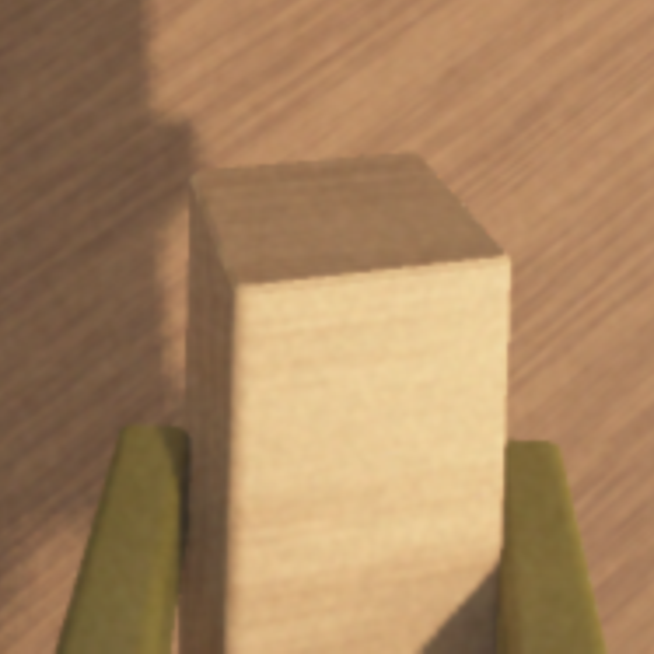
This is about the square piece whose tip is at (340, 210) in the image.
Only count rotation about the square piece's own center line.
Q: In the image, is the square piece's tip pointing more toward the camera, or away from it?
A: toward

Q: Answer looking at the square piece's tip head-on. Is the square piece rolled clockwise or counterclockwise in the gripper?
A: counterclockwise

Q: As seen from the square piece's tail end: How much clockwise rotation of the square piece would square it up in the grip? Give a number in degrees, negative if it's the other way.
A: -17
